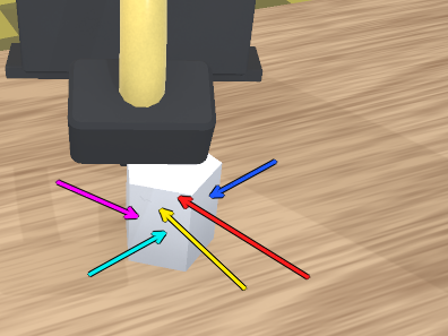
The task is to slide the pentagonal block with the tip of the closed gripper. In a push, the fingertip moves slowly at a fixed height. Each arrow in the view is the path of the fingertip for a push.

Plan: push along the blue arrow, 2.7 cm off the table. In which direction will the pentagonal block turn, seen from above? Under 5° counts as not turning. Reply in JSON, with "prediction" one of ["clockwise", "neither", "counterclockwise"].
{"prediction": "clockwise"}
